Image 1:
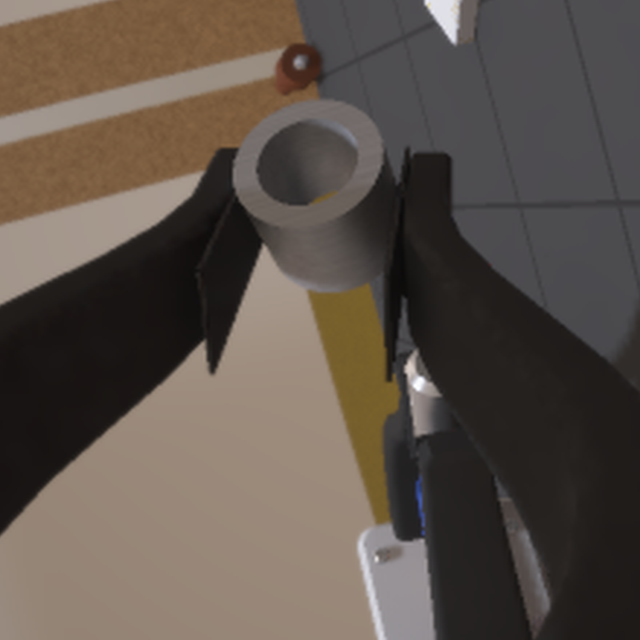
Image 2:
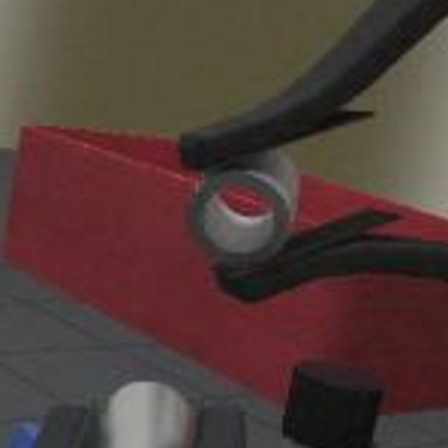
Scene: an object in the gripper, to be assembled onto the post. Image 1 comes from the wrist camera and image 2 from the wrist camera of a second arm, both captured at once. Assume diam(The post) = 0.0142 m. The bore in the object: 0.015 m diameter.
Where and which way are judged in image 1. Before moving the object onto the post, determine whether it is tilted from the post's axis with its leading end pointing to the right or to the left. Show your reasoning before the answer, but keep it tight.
Leading end at (338, 231)
10 mm back along its center line: (322, 196)
If it were straight, that would be at (330, 186)
The difference has a component of 8.9 px to the left
At about 6.72 px/mm, that's 8.9 / 6.72 = 1.3 mm
Its back end leans asin(1.3 / 10) = 7° that way, so its leading end points to the right
Final answer: Right
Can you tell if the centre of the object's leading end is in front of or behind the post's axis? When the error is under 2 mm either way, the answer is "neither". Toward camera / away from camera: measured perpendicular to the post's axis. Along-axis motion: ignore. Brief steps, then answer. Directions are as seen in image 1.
Image 1: leading end at (338, 231), post at (439, 363)
Image 2: leading end at (238, 220), post at (147, 417)
Let g be the gap along the axis, d the offset away from image 1's camera, and s the offset to the right in image 1
s ≈ -14.6 mm
In image 1 it looks 21.8 mm out along the axis: 0.57 g + 0.82 d + 0.04 s = 21.8
In image 2 it looks 11.7 mm across the axis (right is positive): -0.96 d + 0.29 s = 11.7
Solving: g = 63.1 mm, d = -16.6 mm
Final answer: In front
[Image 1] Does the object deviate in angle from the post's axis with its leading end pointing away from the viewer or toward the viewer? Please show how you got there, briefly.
If it were straight, the object would be seen about 42° from end-on
It's seen about 34° from end-on
Its back end leans 42 - 34 = 8° toward the viewer, so its leading end points away from the viewer
Final answer: Away
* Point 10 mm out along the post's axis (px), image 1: (436, 335)
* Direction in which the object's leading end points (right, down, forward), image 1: [0.13, 0.59, 0.80]
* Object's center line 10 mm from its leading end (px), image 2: (244, 202)
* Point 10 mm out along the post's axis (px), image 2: (151, 392)
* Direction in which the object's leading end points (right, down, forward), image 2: [-0.09, 0.53, -0.85]
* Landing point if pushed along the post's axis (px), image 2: (239, 321)
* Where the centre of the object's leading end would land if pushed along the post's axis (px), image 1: (377, 439)
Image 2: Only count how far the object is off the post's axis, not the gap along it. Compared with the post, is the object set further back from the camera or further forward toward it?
Further forward
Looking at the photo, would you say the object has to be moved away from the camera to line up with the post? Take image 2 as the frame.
Yes
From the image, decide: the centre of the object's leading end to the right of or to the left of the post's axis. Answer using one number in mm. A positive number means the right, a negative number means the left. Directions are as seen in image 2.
13.3
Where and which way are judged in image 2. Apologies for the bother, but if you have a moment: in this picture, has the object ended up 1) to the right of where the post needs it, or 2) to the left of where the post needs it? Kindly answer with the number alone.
1
